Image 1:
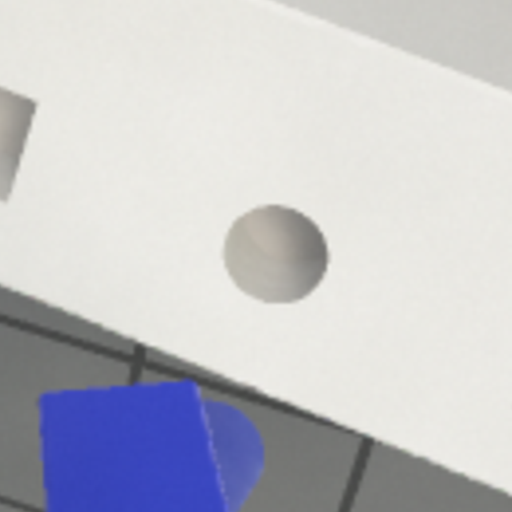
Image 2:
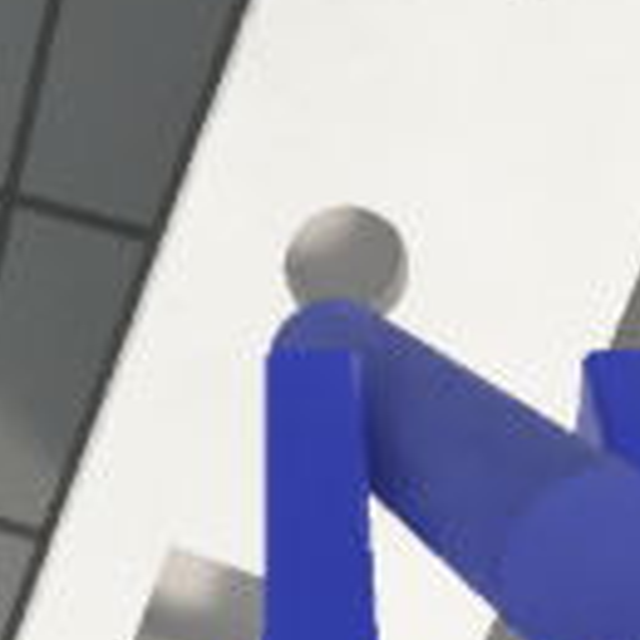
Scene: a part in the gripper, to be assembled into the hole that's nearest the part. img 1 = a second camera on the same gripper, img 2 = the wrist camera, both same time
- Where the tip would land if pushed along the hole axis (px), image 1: (290, 276)
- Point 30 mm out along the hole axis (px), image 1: (216, 376)

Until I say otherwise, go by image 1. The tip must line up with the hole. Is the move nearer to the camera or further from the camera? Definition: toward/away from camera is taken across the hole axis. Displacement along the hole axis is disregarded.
Nearer

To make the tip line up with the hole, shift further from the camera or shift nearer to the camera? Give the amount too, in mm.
1.6 mm nearer
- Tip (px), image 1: (209, 453)
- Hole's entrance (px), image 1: (275, 255)
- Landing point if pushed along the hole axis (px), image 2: (320, 286)
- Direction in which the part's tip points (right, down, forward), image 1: [0.34, -0.35, 0.87]

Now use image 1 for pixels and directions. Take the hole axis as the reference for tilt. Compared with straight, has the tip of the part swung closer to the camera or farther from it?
farther

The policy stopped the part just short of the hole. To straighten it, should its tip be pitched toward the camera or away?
Its tip should be pitched toward the camera.

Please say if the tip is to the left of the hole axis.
No
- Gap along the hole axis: 40.8 mm
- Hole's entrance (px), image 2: (346, 268)
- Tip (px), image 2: (332, 365)
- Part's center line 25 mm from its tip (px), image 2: (420, 432)
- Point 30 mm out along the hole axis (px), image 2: (359, 320)

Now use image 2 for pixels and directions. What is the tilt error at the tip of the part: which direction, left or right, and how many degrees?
Left, 11°

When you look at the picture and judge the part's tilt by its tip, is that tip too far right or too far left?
The tip is too far left.
